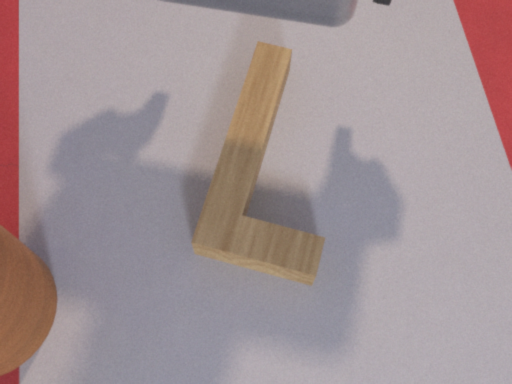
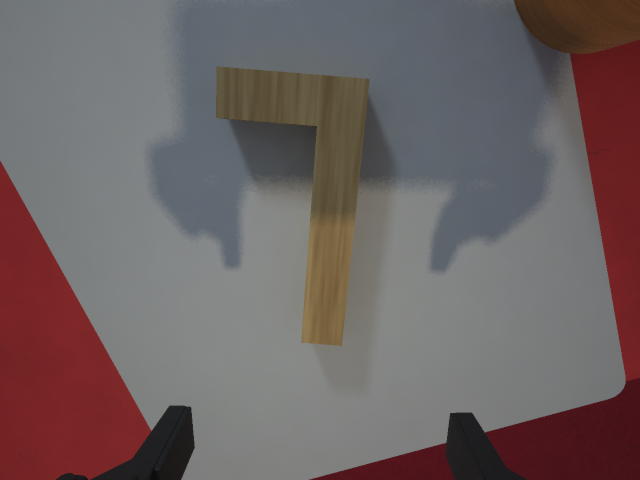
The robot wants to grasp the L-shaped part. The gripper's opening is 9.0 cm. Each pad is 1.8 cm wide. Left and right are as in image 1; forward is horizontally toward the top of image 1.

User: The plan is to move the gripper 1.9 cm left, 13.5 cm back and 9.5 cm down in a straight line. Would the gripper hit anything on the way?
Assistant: Yes.
